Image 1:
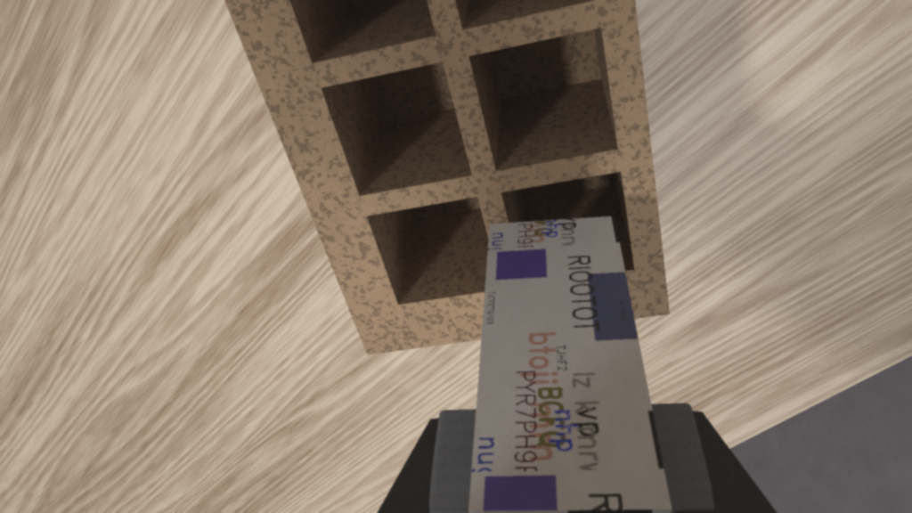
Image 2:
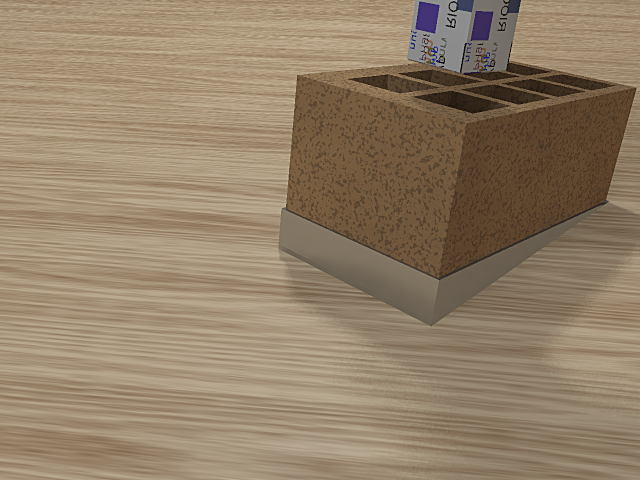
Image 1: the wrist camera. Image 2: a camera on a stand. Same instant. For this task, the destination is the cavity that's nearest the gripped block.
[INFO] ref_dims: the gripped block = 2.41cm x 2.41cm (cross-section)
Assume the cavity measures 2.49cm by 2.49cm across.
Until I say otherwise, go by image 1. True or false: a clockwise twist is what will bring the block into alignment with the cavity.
False
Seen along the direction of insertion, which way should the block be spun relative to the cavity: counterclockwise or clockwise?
It should be spun counterclockwise.
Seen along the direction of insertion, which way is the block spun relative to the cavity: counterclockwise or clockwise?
It's spun clockwise.
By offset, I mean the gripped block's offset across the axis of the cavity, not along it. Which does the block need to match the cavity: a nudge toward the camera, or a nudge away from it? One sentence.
It needs a nudge toward the camera.
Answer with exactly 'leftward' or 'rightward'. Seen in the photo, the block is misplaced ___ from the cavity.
leftward
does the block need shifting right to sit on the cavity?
yes
